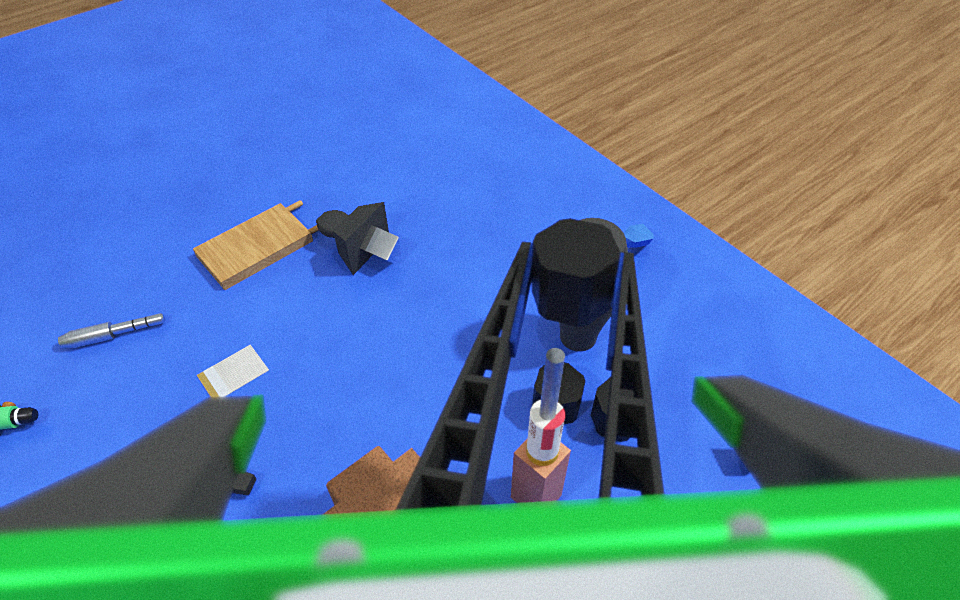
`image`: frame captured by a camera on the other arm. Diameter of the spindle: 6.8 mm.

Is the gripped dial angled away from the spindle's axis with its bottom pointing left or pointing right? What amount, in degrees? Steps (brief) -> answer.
Bottom at (571, 297)
20 mm back along its center line: (575, 253)
If it were straight, that would be at (577, 256)
The difference has a component of 2.6 px left
At about 3.21 px/mm, that's 2.6 / 3.21 = 0.8 mm
Its top leans asin(0.8 / 20) = 2° that way, so its bottom points right
Answer: 2° right
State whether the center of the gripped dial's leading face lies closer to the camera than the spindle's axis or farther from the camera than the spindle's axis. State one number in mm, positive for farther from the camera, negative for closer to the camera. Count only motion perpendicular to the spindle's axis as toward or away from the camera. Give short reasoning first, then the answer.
Bottom at (571, 297), spindle at (555, 355)
Gap along the axis ≈ 26.2 mm
Pushed straight on, it lands at (564, 342)
Its miss has a component of 14.1 px farther from the camera
Scale that way ≈ 2.23 px/mm
Offset = 14.1 / 2.23 = 6.3 mm
Answer: 6.3
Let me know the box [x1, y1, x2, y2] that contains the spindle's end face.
[546, 347, 564, 363]
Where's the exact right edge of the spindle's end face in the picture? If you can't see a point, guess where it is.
(564, 357)
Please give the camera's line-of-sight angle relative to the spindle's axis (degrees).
35
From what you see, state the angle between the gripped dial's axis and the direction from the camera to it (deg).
44
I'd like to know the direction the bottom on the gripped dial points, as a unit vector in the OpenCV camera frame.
[0.04, 0.69, 0.73]
